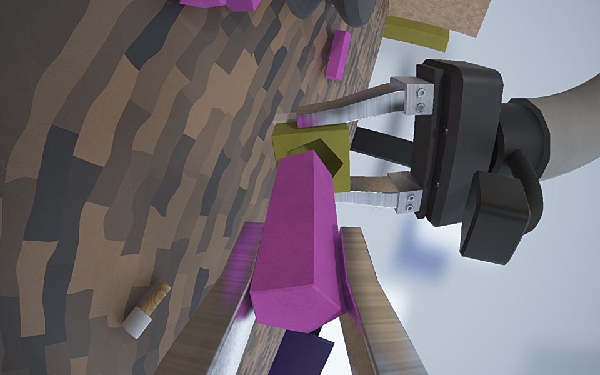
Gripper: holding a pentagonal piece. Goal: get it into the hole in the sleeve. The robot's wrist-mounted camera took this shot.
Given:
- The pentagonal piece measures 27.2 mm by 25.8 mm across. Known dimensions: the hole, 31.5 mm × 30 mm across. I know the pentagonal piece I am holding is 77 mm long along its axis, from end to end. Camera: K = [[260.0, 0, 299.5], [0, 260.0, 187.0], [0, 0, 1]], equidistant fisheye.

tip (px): [303, 173]
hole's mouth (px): [313, 165]
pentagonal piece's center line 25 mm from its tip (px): [301, 202]
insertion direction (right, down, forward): [0.03, -0.54, 0.84]
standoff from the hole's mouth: 12 mm
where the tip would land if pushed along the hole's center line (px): [303, 163]

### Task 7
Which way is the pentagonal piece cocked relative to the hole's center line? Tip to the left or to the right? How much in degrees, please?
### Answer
0.6° right

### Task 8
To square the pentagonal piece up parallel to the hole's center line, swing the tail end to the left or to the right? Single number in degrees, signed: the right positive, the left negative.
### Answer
0.6

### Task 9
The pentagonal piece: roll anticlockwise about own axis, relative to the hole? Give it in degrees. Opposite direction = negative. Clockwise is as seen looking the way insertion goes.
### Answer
-7.4

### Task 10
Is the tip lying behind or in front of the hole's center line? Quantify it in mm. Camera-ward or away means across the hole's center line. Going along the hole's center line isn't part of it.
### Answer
2 mm in front

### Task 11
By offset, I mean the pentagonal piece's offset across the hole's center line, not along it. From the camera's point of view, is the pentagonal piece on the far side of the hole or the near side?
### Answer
The near side

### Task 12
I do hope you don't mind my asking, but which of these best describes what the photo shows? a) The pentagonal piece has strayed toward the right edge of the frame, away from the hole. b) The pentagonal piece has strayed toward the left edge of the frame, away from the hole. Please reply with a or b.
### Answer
b

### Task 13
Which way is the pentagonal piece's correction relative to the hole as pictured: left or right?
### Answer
Right
